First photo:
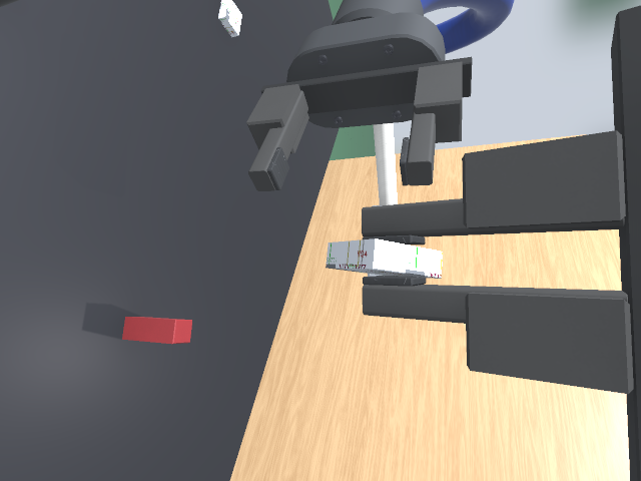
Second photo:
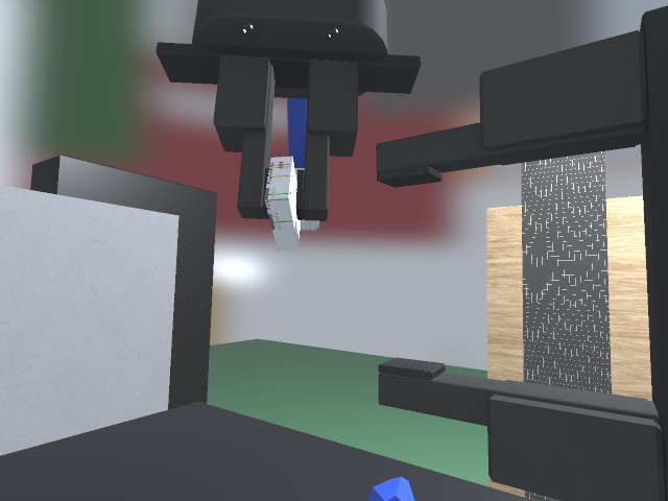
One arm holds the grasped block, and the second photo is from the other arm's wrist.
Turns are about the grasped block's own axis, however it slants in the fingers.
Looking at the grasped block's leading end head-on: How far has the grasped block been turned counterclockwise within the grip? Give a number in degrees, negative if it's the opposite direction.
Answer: +7.1
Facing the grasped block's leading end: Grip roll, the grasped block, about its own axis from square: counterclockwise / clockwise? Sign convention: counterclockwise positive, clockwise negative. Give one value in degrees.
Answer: +7.1
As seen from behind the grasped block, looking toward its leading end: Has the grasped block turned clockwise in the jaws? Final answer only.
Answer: yes
